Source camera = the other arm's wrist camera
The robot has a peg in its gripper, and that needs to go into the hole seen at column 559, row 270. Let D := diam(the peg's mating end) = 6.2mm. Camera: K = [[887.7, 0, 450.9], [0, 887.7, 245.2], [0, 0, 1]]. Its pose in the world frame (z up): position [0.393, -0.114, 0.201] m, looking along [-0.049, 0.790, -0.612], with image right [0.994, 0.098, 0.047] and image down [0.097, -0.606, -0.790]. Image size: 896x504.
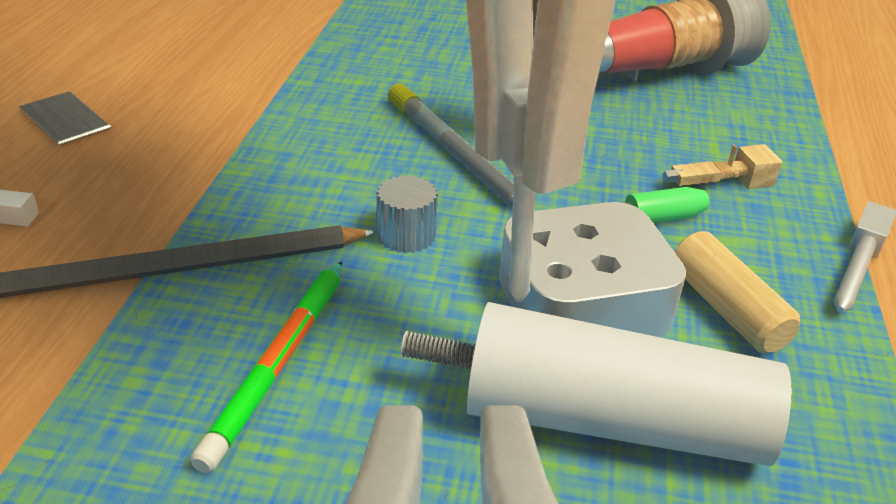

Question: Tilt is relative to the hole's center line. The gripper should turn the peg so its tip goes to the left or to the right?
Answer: So the tip goes to the left.

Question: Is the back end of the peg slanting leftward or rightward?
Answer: It slants leftward.

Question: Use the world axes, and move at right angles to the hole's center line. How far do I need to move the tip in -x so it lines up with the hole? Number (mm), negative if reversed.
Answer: -12.4

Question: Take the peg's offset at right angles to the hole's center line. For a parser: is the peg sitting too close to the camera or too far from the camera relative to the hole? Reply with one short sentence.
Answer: It is too close to the camera.

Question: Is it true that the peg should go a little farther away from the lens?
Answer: Yes

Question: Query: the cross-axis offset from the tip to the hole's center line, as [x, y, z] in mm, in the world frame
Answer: [12.4, 19.2, 0.0]

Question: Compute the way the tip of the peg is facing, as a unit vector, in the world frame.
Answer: [0.06, -0.09, -0.99]

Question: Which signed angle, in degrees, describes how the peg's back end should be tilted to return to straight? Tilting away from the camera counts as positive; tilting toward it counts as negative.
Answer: -5°

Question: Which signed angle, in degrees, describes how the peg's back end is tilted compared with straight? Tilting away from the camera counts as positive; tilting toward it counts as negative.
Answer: +5°
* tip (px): (518, 299)
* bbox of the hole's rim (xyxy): [547, 262, 571, 278]
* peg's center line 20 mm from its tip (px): (521, 244)
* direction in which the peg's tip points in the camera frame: [0.00, 0.84, 0.54]
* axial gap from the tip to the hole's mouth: 2.5 mm
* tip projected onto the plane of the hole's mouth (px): (518, 306)
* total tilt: 6°
